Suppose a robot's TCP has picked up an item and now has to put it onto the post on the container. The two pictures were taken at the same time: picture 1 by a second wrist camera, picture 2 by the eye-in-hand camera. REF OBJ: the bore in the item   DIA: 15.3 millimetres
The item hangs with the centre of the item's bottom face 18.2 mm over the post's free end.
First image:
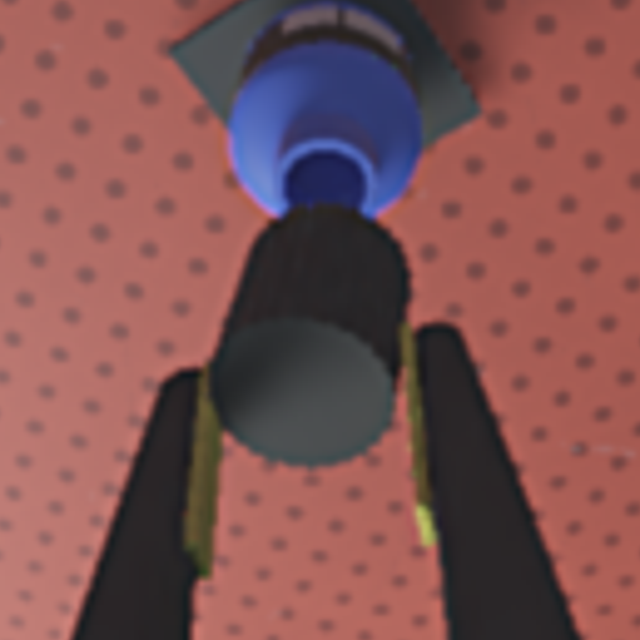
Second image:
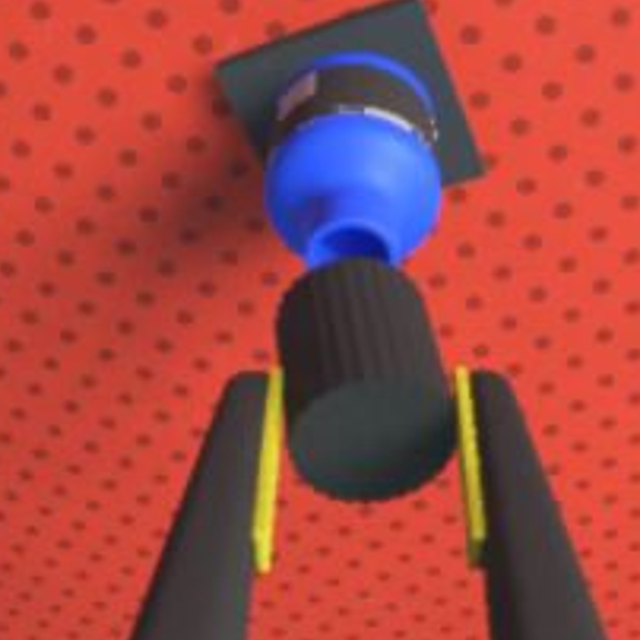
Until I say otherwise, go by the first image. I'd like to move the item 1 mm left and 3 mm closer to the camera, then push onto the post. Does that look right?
No. Tilt the item's tail end 6.8 degrees right and 3.7 degrees closer to the camera, pivoting on its leading end. Then make that move, and push it straight on.
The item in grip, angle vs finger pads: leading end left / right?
Right
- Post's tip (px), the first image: (325, 187)
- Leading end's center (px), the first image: (328, 275)
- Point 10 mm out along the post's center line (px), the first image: (324, 221)
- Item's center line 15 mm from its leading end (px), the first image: (311, 348)
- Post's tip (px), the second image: (351, 258)
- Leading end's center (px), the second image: (350, 320)
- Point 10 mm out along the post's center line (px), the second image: (350, 301)
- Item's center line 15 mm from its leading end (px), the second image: (365, 394)
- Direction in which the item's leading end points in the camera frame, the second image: [-0.13, -0.68, 0.73]
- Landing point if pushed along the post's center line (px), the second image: (351, 240)
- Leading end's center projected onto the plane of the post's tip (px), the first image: (329, 209)
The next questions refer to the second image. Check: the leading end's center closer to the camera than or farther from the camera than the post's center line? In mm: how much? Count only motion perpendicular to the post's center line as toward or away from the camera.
3 mm closer
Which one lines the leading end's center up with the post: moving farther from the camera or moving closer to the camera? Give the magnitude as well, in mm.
3 mm farther
